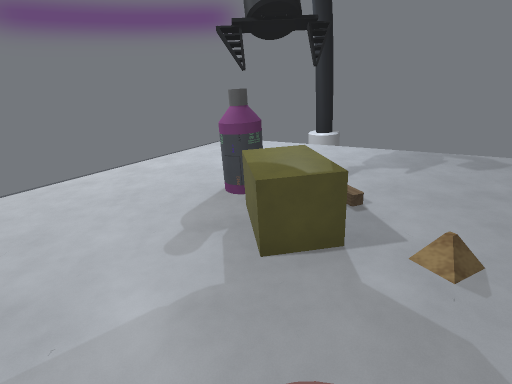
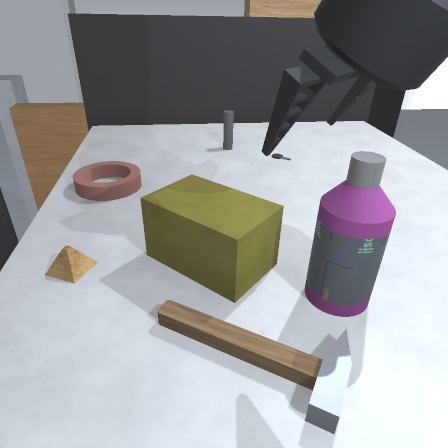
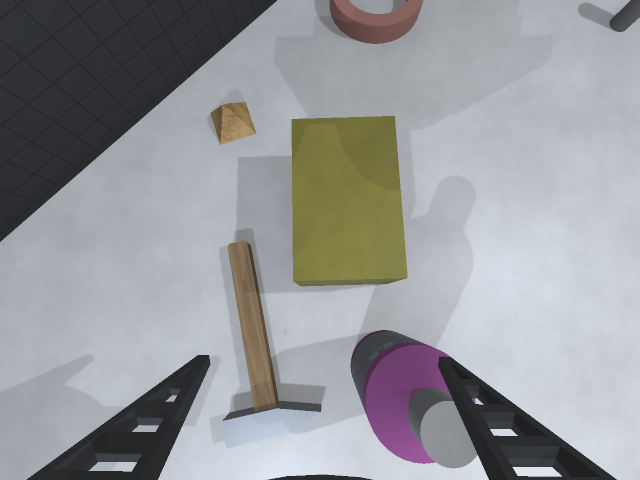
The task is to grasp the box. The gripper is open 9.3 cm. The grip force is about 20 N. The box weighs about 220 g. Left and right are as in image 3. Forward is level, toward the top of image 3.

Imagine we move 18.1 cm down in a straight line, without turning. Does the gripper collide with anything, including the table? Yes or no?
Yes
